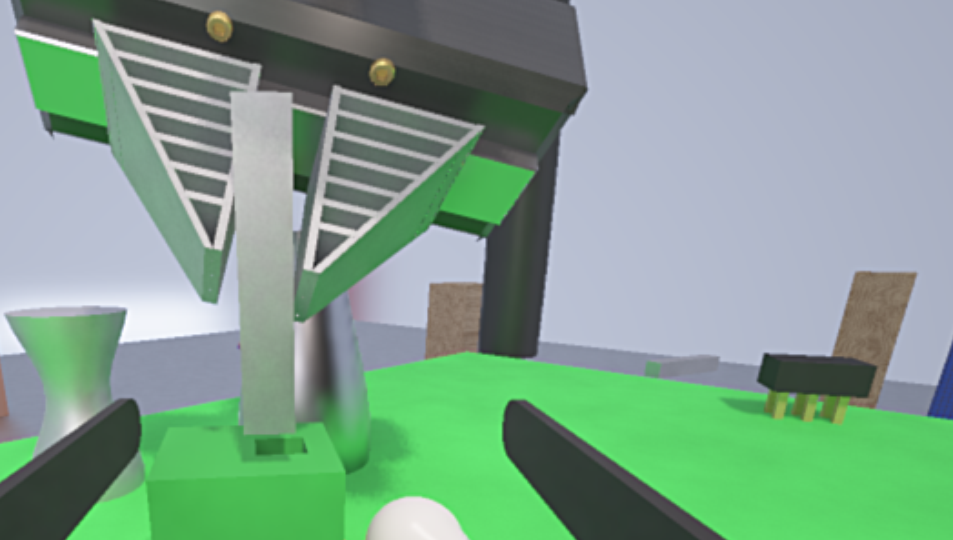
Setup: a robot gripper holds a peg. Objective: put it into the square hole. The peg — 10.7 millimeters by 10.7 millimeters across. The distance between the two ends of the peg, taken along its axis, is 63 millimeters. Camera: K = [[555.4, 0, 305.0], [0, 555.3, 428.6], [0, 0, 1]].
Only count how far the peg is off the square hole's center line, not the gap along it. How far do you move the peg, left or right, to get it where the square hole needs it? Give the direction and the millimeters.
2.5 mm right
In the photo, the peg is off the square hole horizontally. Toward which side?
The left side
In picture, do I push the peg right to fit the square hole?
Yes
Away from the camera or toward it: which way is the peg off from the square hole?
toward
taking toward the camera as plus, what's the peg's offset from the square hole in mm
+11.4 mm
